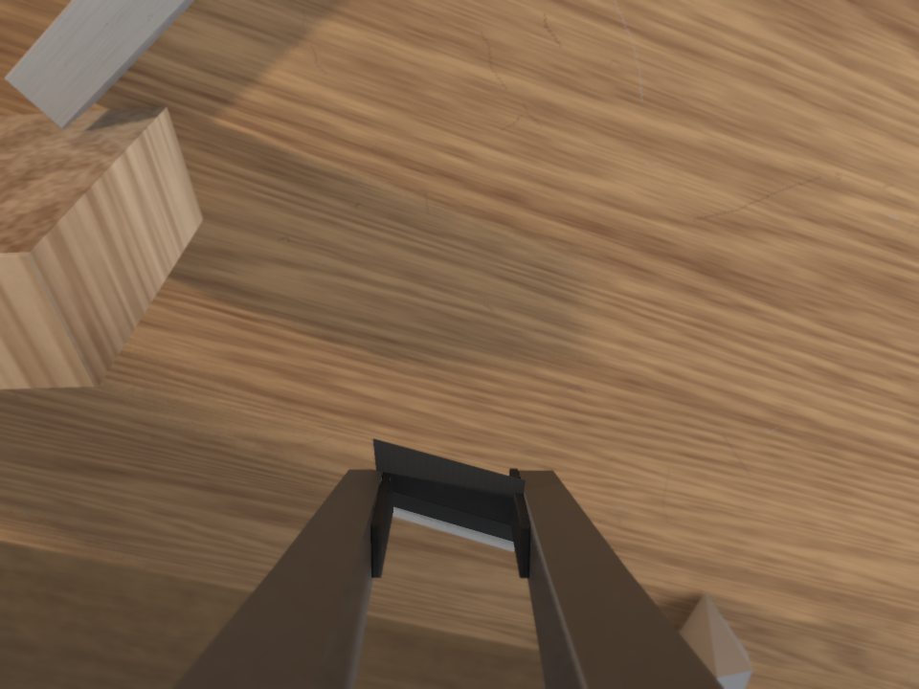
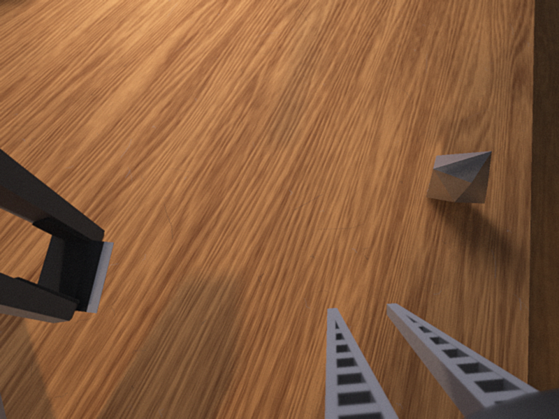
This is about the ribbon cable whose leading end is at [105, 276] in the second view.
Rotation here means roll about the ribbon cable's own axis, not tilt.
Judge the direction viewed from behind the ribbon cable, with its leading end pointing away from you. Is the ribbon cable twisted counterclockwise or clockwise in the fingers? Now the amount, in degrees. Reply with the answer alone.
17° clockwise
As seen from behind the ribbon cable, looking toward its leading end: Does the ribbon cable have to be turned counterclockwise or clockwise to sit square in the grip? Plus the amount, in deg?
17° counterclockwise
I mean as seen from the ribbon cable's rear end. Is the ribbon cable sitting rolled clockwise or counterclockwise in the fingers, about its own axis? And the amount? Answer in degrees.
17° clockwise
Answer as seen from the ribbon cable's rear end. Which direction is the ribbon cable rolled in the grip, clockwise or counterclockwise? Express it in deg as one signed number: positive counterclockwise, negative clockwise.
-17
